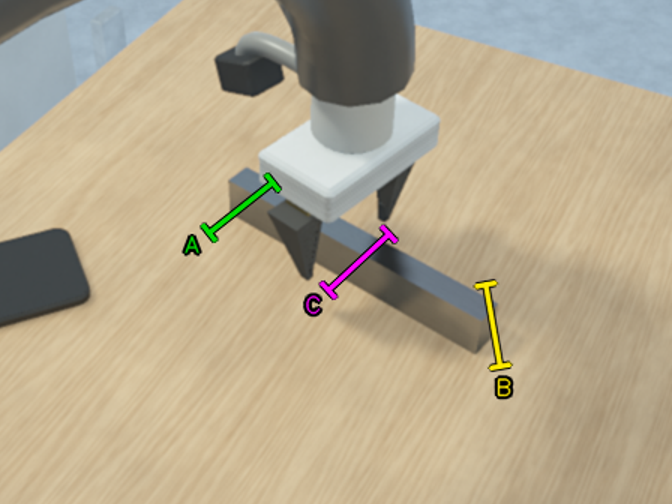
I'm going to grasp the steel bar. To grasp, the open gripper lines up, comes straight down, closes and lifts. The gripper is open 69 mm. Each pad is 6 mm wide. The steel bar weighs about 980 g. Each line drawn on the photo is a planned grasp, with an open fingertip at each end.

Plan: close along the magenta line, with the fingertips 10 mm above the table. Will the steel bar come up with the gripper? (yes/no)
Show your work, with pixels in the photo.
Open fingertips: [328, 290] and [388, 234]
Way in: clear.
The fingers overlap it by 22 mm from their tips.
Width at the pads: 18 mm
Once gripped, the pads press on it head-on.
Weight: about 980 g
Center of mass: [354, 255], 3 mm horizontally from the middle of where it's gripped
The pads can hold that.
Answer: yes
